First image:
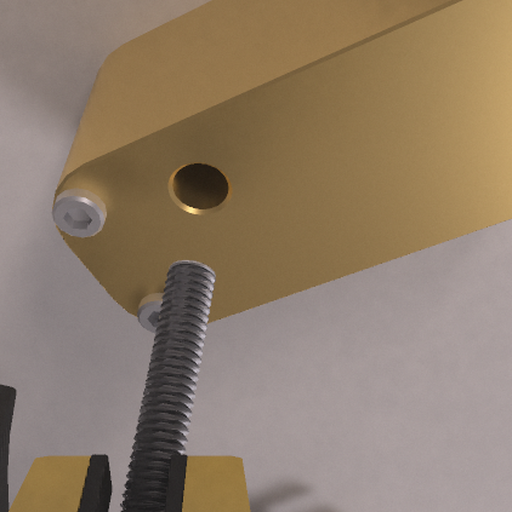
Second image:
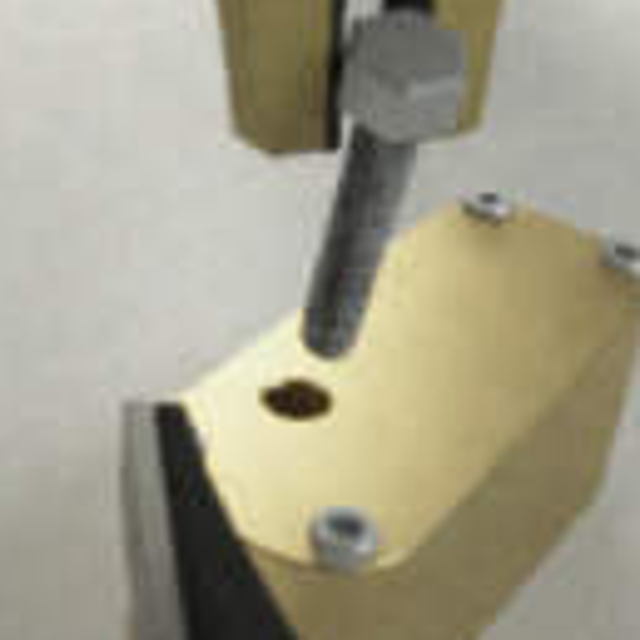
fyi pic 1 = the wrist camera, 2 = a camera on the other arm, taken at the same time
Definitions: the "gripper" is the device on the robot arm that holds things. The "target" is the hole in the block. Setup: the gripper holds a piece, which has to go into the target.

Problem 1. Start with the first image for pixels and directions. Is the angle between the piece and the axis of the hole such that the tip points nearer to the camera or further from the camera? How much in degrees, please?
20 degrees nearer
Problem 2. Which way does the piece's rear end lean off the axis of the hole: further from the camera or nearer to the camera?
further
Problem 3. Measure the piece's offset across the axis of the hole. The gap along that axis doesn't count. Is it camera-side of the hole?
No.
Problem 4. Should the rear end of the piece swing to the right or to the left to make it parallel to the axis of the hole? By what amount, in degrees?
2 degrees right
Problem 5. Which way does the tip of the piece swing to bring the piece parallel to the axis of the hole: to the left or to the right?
left
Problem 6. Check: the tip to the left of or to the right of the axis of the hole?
right
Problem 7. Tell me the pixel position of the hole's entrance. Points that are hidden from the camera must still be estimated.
[200, 189]
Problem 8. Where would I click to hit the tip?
[192, 271]
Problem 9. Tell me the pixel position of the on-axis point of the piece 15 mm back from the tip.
[171, 385]
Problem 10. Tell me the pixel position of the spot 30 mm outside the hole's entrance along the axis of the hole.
[172, 364]
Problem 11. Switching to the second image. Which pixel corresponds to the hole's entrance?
[296, 398]
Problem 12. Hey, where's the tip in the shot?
[326, 338]
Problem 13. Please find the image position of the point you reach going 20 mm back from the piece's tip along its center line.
[367, 200]
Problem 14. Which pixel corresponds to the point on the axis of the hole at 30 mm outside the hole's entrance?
[323, 136]
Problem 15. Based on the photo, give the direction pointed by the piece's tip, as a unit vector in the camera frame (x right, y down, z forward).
[-0.01, 0.59, 0.81]
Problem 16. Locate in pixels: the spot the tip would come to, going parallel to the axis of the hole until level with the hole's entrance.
[315, 424]
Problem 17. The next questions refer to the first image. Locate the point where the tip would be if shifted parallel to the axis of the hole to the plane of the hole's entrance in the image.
[200, 218]
